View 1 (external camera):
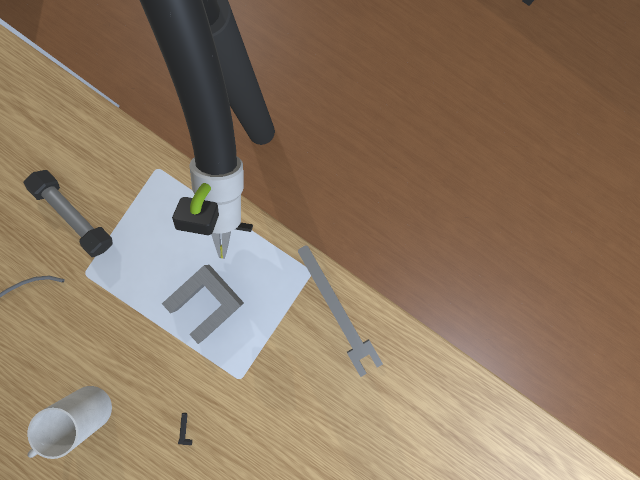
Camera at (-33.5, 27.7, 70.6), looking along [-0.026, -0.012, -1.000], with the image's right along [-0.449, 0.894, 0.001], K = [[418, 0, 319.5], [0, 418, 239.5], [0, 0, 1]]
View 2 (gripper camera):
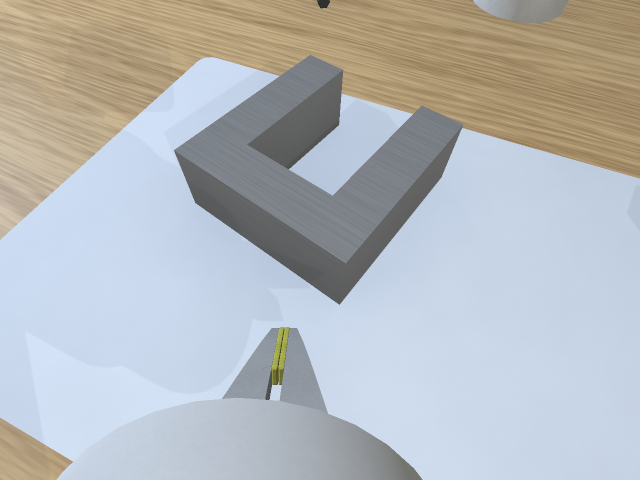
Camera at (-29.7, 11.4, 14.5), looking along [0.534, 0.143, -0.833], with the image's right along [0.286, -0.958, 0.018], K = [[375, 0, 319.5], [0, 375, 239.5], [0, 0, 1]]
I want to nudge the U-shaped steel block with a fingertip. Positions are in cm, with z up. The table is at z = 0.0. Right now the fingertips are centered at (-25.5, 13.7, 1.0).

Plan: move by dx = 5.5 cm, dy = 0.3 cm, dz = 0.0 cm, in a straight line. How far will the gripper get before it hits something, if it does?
About 2.5 cm

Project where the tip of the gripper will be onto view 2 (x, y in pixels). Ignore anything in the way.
(318, 218)

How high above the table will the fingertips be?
1.0 cm
